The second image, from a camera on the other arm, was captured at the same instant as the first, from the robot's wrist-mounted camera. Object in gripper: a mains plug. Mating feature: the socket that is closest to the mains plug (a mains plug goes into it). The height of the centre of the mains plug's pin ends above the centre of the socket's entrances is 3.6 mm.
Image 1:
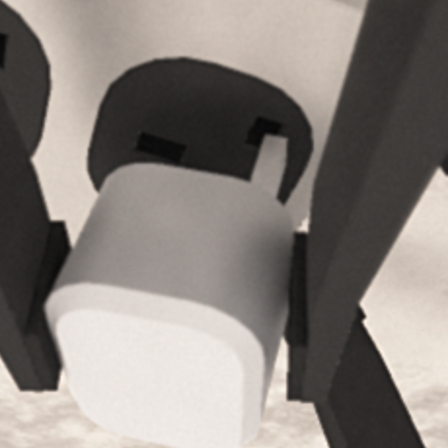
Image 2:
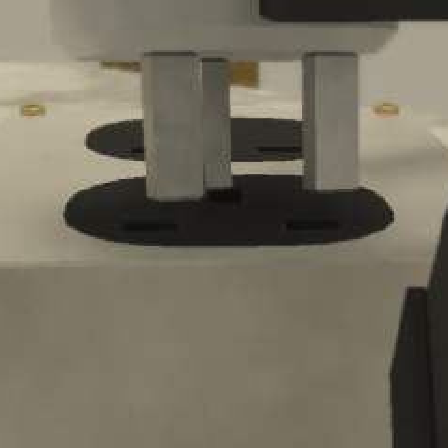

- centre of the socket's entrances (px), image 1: [197, 160]
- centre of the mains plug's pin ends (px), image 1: [225, 183]
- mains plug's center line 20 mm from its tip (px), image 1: [199, 258]
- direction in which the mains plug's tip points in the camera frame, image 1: [0.20, -0.79, 0.58]
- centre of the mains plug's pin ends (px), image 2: [228, 192]
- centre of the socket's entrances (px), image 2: [228, 206]
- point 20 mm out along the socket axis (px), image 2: [228, 61]
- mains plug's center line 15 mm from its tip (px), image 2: [225, 77]
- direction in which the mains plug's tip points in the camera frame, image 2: [0.02, 0.97, 0.26]
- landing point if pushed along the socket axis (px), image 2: [228, 217]
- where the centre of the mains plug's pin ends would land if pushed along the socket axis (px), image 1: [227, 170]

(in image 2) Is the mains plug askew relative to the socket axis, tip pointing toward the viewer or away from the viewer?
toward

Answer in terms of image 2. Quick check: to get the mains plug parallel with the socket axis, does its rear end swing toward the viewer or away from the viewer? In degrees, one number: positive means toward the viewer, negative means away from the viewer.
10

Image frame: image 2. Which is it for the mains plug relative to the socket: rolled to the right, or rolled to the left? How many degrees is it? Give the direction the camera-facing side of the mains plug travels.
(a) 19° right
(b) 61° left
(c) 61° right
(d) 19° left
a

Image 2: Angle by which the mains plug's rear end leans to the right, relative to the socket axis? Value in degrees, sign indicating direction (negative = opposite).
-1

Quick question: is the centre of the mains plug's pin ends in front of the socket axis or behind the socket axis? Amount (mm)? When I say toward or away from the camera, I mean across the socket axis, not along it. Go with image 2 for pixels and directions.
6.2 mm in front

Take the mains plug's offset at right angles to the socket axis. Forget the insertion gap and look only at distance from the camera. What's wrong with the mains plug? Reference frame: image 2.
Too close to the camera.

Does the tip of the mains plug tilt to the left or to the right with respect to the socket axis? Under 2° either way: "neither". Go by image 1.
right

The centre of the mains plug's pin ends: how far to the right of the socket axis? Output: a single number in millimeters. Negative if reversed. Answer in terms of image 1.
5.9

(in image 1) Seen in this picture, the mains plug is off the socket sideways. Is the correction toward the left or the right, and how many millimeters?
Toward the left, 5.9 mm

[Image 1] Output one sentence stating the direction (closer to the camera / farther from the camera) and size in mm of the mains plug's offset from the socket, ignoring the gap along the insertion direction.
The mains plug is 1.8 mm farther from the camera.

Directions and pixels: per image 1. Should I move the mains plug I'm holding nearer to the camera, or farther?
I should move it nearer.
